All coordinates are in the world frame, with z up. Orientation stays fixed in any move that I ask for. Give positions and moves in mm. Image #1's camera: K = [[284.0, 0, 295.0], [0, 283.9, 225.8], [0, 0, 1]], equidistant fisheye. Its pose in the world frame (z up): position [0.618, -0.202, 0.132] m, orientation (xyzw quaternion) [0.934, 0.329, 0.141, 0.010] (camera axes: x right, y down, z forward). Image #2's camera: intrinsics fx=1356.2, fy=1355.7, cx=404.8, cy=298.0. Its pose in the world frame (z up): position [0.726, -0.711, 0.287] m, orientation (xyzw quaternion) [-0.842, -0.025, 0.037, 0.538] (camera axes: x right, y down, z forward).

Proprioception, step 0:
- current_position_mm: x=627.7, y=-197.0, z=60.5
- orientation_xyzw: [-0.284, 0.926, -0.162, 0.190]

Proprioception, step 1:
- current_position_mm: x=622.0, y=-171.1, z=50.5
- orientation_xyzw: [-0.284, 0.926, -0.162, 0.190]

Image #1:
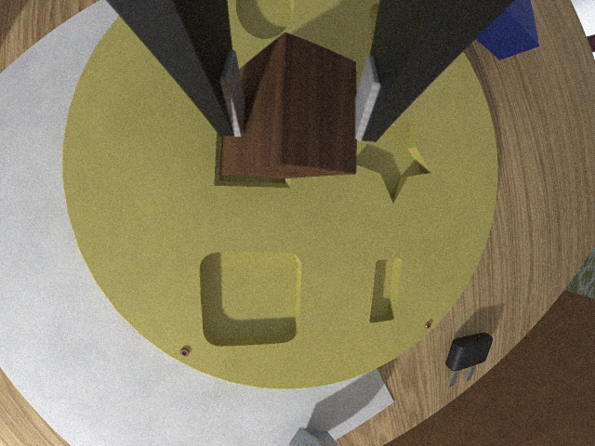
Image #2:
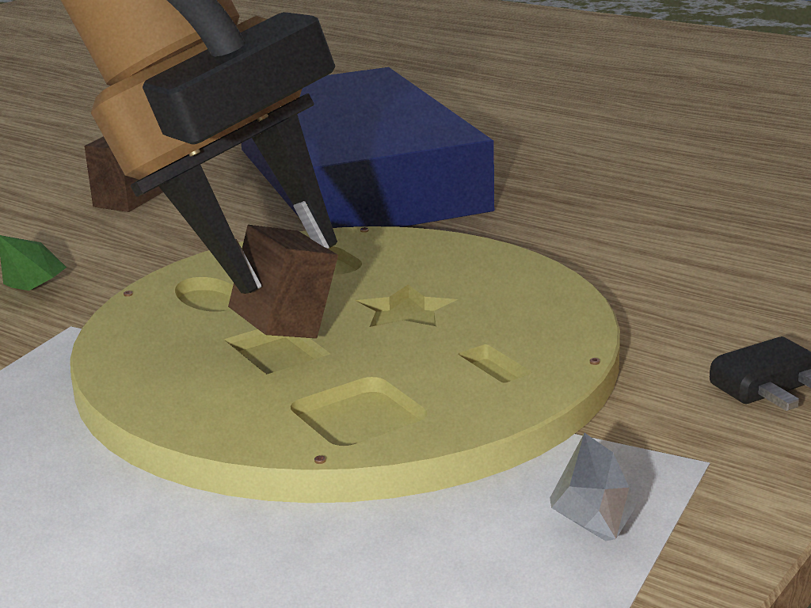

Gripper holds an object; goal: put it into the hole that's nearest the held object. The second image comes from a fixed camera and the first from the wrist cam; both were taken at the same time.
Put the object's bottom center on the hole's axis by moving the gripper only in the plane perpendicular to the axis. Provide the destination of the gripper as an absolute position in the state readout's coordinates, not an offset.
x=623.1, y=-170.9, z=50.5
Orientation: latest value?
[-0.284, 0.926, -0.162, 0.190]
